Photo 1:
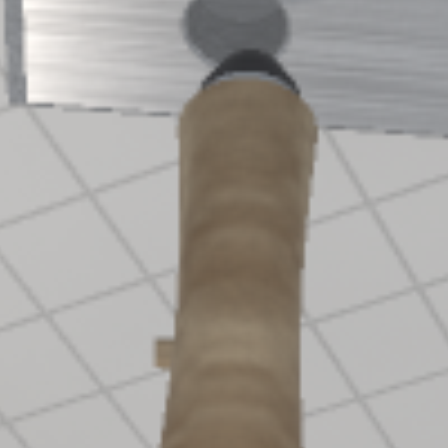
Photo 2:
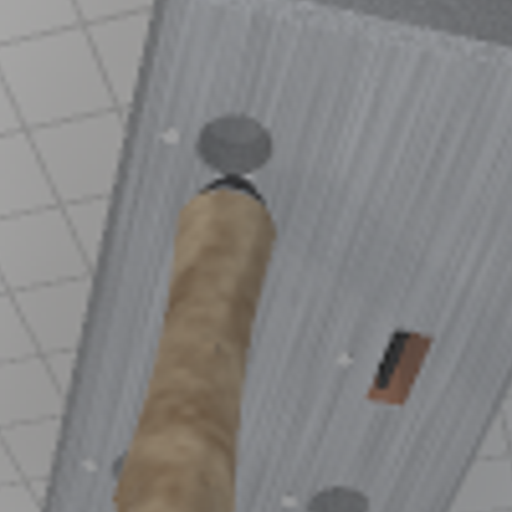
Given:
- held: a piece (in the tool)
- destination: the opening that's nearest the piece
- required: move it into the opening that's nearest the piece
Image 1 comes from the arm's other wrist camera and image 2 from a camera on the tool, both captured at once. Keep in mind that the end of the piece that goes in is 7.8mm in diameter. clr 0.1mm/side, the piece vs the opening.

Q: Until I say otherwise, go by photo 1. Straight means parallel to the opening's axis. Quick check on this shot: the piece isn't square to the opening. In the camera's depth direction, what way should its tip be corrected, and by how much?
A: Away from the camera, 4°
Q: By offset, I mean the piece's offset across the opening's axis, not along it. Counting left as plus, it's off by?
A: -1.4 mm
